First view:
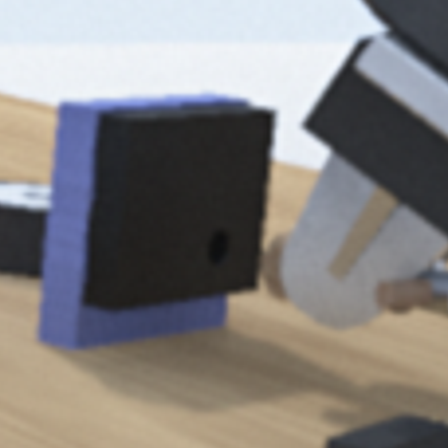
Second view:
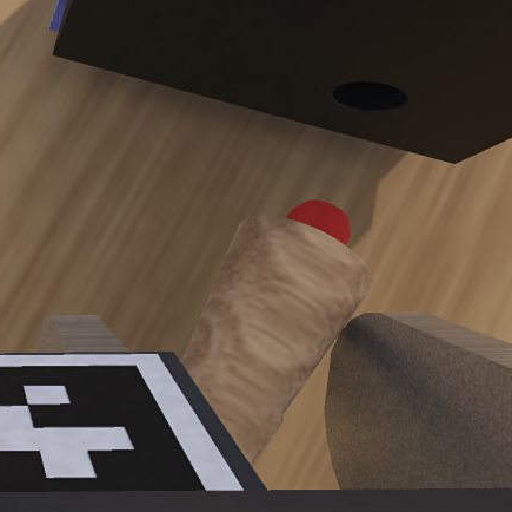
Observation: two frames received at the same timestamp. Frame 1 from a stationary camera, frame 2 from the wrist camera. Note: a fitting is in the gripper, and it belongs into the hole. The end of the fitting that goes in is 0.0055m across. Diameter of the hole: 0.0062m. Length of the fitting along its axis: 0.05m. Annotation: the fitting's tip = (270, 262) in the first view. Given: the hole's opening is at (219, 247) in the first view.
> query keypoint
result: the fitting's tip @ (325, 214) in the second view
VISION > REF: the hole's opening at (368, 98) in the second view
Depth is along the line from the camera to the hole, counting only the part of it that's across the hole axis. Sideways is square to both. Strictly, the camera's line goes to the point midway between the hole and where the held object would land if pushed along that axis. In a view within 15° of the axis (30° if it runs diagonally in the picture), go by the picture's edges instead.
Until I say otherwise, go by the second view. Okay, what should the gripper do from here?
Swing the fitting's rear end 15° right and 12° farther from the camera, pivoting on its leading end. Shift the fitting 1.8 mm right. Then guide it straight in.
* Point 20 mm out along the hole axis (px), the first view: (316, 267)
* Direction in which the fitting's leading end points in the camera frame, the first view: [-0.55, -0.17, 0.82]
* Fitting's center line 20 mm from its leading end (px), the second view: (223, 400)
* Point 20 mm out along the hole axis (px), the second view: (332, 303)
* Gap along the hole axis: 12.0 mm
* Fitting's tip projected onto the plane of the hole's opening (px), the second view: (347, 94)
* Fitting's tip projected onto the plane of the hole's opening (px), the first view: (213, 250)

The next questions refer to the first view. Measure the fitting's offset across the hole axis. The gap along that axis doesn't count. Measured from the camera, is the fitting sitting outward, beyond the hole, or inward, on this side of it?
Inward

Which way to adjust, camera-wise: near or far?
Far.
